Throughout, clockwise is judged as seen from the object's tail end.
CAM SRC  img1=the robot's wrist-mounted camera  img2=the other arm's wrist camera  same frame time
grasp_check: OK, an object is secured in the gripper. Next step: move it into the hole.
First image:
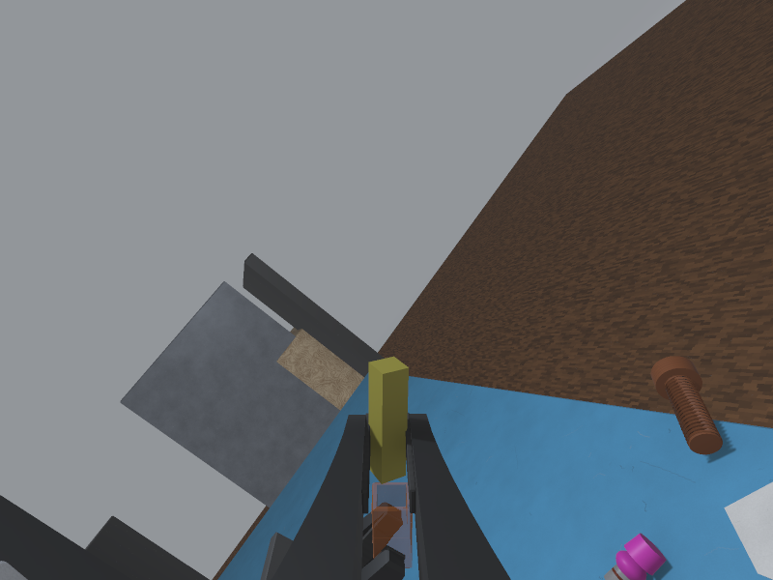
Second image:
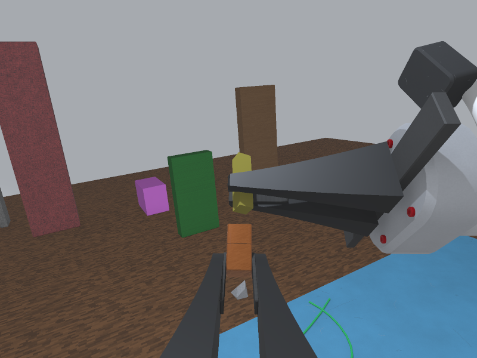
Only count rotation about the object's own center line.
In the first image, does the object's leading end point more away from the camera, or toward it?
Away

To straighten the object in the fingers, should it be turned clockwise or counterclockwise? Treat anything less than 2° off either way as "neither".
Clockwise
